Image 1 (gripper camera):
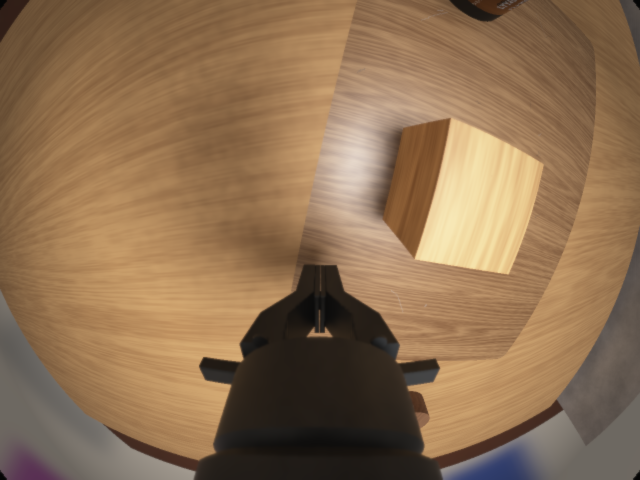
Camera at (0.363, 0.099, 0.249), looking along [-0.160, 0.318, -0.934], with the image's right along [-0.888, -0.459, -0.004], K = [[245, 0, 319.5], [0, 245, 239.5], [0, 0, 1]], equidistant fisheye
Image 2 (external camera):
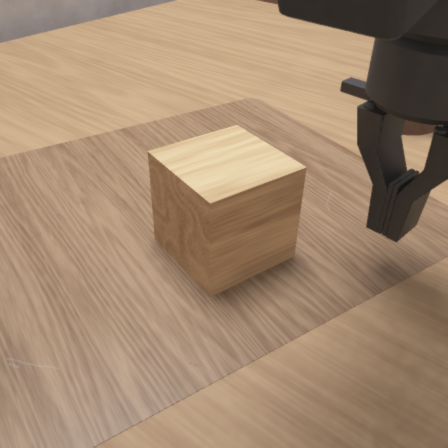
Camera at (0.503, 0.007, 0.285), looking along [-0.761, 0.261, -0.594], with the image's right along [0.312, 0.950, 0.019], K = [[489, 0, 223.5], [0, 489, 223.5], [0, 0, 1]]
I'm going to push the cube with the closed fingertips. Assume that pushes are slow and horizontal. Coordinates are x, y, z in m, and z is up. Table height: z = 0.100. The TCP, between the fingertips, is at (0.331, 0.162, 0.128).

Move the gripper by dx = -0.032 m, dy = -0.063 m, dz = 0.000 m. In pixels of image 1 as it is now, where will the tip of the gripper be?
(427, 212)

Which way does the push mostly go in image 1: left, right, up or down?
right

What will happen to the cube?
It slides along with almost no turn.

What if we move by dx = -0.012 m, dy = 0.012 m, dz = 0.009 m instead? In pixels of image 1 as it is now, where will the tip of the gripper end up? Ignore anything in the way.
(329, 314)
